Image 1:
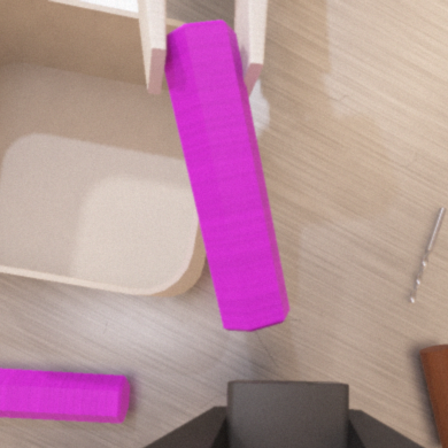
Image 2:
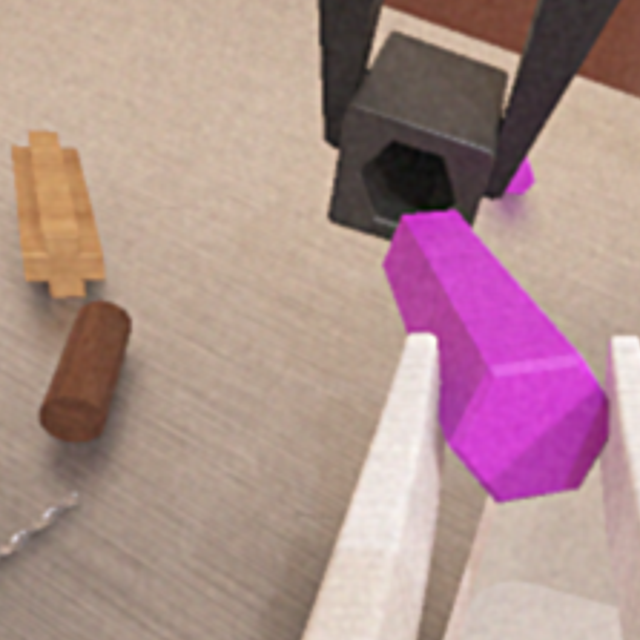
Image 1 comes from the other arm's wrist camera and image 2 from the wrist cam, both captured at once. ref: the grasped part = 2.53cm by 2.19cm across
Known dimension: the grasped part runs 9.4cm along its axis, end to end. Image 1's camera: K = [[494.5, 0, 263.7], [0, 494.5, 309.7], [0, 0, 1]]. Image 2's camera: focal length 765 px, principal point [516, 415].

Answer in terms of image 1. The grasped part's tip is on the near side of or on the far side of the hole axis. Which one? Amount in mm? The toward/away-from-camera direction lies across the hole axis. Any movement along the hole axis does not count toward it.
4 mm to the far side

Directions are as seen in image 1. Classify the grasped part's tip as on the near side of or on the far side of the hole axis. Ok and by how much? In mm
4 mm to the far side

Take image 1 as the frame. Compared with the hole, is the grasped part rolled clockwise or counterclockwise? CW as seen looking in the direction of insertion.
Counterclockwise

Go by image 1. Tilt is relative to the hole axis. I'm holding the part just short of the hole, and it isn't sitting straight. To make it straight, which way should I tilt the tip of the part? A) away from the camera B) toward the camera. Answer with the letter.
B

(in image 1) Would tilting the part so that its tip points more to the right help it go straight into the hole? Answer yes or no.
no

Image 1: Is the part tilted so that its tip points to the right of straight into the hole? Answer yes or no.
yes
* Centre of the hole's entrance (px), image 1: [287, 381]
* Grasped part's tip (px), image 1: [258, 322]
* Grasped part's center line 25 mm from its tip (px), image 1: [243, 253]
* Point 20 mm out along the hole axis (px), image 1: [288, 323]
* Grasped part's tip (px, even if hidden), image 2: [432, 257]
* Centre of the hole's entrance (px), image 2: [407, 189]
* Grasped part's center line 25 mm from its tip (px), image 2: [450, 287]
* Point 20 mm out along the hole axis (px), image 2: [394, 228]
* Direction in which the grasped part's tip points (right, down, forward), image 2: [-0.25, -0.44, 0.86]
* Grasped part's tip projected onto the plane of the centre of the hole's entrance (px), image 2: [443, 215]
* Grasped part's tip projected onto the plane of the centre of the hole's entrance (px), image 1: [256, 380]

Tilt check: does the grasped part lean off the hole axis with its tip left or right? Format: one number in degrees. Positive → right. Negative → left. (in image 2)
-11

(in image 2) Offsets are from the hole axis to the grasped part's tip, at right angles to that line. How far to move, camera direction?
4 mm toward the camera.

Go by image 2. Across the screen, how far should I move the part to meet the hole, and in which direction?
11 mm to the left

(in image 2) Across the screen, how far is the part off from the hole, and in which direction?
11 mm to the right
